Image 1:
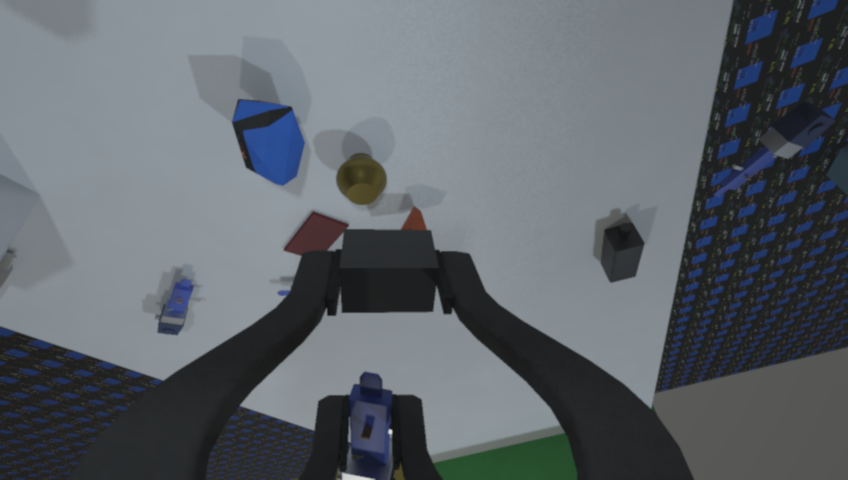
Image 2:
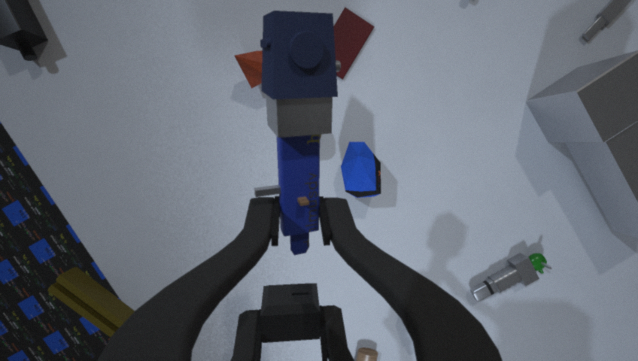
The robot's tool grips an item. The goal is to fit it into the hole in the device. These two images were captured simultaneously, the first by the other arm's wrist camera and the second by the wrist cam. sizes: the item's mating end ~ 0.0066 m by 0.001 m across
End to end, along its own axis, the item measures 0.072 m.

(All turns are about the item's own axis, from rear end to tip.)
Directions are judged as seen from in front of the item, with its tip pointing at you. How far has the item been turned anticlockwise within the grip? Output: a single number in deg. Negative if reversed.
-14
